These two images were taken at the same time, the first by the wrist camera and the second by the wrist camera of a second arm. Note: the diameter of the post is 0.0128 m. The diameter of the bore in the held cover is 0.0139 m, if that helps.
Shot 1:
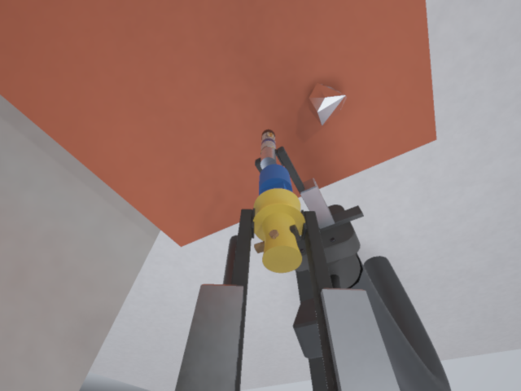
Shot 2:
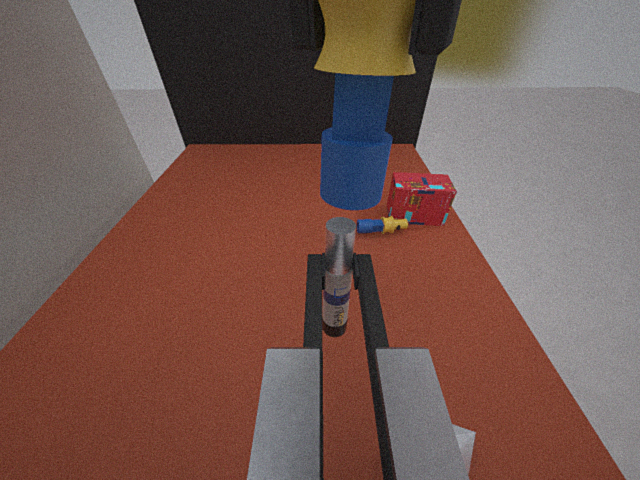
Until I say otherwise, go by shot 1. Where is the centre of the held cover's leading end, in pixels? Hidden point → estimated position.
(274, 177)
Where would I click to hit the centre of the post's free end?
(268, 164)
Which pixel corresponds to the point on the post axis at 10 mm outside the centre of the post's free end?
(268, 170)
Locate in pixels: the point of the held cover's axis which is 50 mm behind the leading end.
(278, 220)
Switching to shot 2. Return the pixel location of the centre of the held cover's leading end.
(350, 194)
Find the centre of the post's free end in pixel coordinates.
(340, 225)
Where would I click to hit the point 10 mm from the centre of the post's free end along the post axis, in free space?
(342, 204)
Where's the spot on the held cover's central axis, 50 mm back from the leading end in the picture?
(369, 18)
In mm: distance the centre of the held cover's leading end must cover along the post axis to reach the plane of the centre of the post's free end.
17 mm
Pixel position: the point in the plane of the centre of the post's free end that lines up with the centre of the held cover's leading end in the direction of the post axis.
(347, 231)
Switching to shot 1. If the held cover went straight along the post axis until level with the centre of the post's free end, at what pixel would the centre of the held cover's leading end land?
(273, 167)
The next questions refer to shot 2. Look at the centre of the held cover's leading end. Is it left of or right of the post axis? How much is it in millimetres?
Right, 3 mm
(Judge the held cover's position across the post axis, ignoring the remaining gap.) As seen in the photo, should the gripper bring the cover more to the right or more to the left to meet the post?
It should bring it more to the left.
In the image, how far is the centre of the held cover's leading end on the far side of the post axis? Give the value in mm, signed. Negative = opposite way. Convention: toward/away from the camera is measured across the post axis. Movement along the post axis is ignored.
-4
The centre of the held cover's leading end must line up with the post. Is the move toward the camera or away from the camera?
Away
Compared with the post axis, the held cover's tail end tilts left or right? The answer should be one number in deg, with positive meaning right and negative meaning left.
1
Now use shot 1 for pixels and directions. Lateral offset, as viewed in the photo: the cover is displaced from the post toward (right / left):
Right
